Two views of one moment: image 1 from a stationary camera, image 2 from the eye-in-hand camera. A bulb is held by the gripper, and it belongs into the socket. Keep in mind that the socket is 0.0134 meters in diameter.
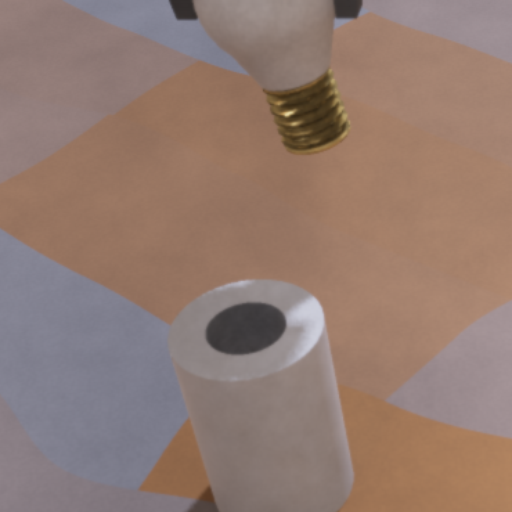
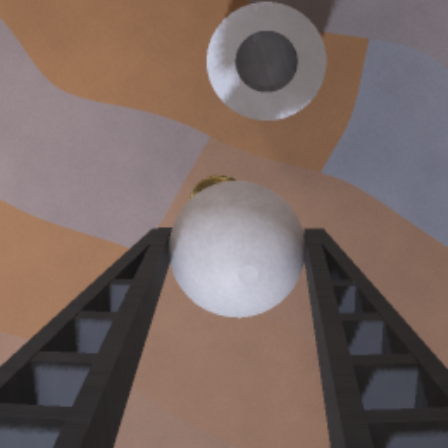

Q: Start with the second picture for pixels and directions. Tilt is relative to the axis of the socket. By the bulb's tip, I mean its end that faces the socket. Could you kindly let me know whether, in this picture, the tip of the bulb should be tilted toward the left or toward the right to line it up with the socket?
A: The tip should be tilted toward the right.

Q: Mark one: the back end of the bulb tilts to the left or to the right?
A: right

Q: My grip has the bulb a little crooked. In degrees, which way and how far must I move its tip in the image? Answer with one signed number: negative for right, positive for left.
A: -10.3°

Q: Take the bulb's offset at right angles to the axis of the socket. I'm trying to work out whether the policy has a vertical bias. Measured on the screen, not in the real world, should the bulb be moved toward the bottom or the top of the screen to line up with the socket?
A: Top

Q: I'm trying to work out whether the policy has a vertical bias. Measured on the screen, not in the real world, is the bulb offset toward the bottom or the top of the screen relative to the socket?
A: Bottom

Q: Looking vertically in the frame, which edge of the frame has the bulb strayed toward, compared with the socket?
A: The bottom edge

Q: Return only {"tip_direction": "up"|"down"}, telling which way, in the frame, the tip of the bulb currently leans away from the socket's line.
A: {"tip_direction": "up"}

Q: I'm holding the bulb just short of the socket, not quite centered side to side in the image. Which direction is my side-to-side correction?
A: Rightward.

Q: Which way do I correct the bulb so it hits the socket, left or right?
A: right

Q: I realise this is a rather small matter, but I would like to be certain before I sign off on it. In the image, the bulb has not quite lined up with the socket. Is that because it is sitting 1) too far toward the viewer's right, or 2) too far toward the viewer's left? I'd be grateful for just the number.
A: 2
